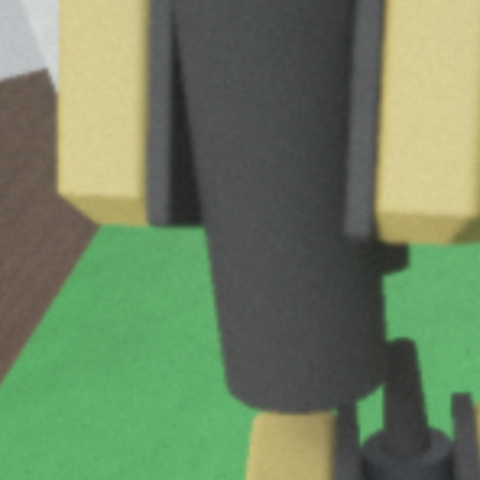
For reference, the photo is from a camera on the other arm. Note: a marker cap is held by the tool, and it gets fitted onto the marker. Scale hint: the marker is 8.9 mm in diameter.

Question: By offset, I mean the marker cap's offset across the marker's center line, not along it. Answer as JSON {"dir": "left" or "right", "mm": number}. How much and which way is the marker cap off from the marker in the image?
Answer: {"dir": "left", "mm": 8}

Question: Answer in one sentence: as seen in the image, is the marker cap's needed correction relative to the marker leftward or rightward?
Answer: Its needed correction is rightward.

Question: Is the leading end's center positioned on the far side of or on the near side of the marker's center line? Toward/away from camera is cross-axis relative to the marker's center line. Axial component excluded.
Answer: near side

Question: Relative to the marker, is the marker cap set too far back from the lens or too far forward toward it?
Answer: Too far forward toward the lens, 6 mm.

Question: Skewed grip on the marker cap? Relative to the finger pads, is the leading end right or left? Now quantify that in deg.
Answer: 0°
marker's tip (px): [400, 344]
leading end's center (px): [307, 377]
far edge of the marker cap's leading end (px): [307, 342]
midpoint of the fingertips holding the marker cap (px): [287, 233]
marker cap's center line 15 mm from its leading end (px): [289, 194]
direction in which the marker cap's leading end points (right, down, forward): [0.06, 0.85, 0.53]
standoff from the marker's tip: 1 mm
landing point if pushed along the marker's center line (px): [308, 385]
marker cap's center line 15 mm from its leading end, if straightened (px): [289, 194]
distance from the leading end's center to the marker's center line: 10 mm
